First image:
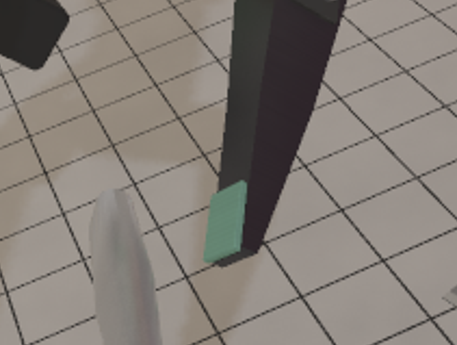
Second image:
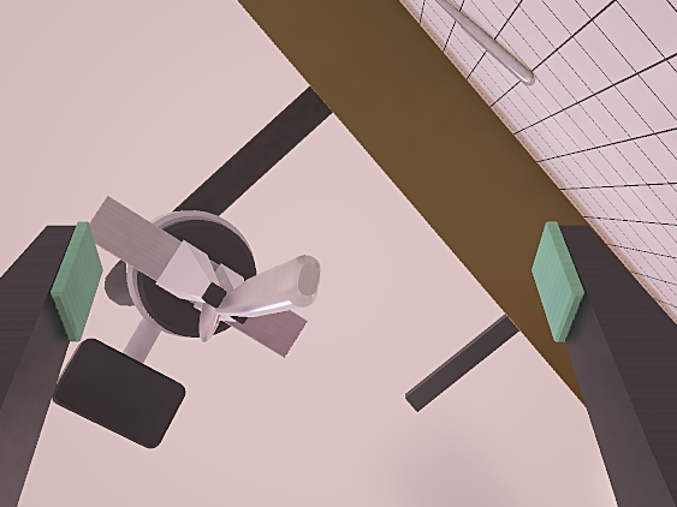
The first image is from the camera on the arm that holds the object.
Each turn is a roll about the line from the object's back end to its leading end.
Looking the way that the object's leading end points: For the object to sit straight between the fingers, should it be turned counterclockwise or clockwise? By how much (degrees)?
counterclockwise, 18 degrees

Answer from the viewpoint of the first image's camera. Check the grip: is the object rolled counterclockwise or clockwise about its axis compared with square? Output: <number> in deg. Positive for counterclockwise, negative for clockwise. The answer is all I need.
-18
